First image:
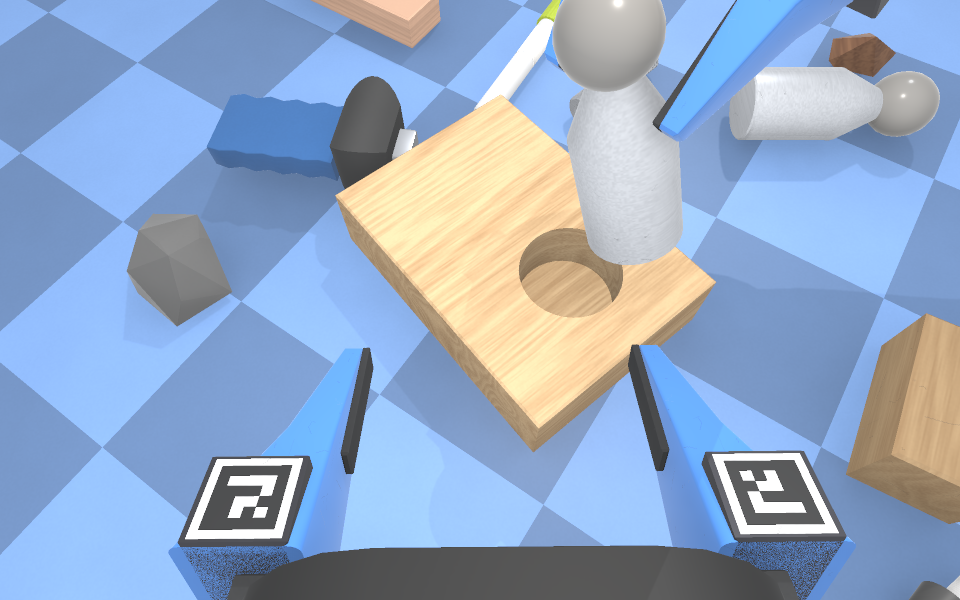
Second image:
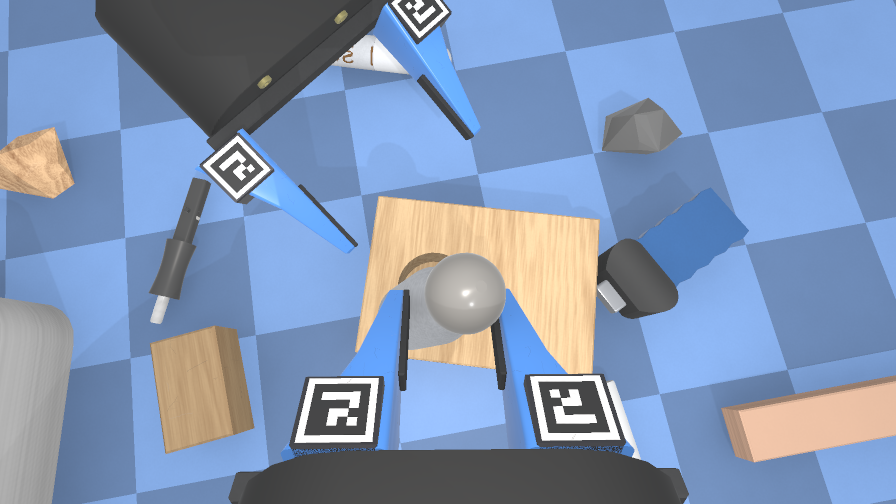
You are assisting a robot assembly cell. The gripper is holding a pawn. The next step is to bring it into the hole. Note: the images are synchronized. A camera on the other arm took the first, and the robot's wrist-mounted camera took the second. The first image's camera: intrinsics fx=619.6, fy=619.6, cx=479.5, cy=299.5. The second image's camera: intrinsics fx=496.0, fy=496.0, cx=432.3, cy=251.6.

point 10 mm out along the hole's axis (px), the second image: (432, 283)
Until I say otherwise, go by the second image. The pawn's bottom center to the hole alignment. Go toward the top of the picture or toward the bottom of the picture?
up
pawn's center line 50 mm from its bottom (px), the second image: (457, 296)
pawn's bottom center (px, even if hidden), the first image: (634, 231)
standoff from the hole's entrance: 14.4 mm
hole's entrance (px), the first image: (570, 271)
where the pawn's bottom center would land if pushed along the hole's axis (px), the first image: (623, 260)
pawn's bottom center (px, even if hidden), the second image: (409, 316)
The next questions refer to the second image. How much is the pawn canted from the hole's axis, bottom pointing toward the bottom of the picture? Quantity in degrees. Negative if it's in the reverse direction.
1.4
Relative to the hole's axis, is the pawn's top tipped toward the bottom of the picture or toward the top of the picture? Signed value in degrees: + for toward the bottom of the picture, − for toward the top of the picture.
-1.4
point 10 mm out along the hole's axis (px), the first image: (575, 252)
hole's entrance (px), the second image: (433, 287)
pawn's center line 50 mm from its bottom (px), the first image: (611, 58)
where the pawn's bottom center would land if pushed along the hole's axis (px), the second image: (412, 320)
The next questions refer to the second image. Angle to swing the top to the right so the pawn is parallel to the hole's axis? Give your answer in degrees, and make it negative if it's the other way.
-19.6
